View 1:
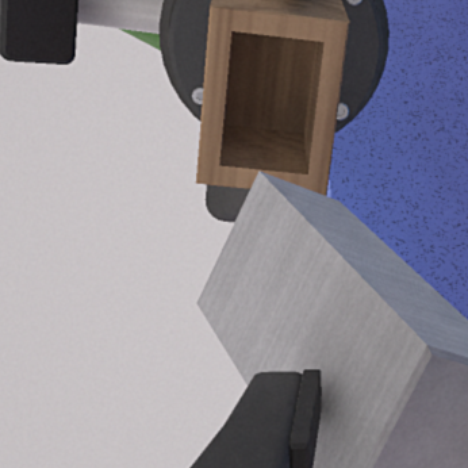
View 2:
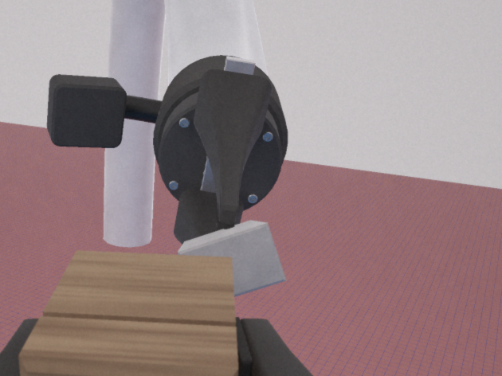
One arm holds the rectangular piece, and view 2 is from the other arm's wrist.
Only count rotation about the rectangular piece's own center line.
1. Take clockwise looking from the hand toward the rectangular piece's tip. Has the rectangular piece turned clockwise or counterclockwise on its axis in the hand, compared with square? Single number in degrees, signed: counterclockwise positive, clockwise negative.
-30
